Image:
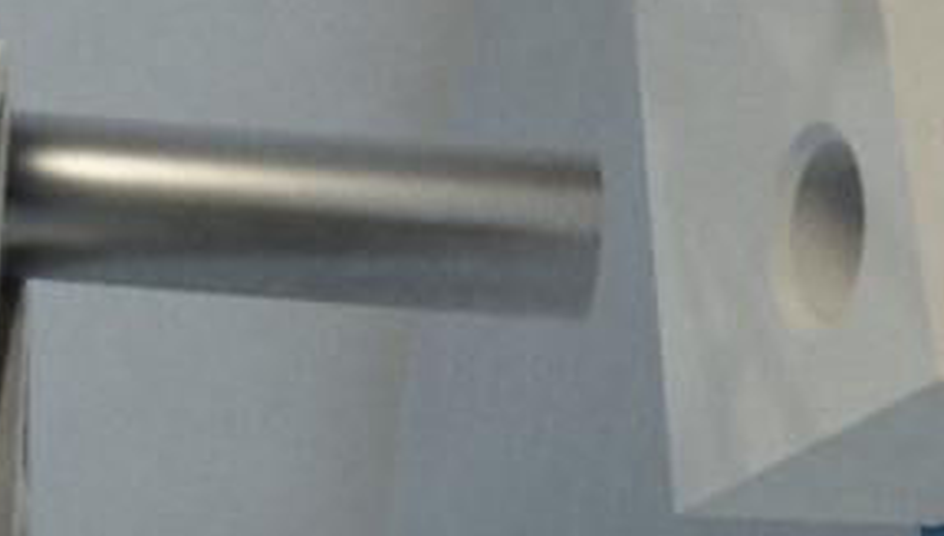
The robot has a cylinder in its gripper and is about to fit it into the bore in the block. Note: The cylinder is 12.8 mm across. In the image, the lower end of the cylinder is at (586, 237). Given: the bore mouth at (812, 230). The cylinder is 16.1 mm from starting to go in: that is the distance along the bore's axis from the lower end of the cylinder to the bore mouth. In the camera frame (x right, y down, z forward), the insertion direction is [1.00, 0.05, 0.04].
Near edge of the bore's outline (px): (855, 231)
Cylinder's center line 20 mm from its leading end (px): (316, 216)
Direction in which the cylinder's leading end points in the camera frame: [0.99, 0.08, -0.08]
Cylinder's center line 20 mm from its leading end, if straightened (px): (317, 224)
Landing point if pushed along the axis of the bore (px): (800, 247)

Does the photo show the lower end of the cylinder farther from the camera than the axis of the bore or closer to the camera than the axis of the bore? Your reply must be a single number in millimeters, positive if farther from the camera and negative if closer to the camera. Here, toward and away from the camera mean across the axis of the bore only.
2

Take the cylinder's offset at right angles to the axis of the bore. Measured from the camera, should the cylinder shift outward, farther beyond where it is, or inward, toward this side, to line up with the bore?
Inward

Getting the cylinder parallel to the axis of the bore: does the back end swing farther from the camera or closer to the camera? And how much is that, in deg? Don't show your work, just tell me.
7 degrees closer

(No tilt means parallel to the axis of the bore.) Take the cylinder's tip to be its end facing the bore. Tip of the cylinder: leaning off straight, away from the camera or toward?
Toward

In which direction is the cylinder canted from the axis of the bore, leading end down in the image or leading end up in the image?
Down
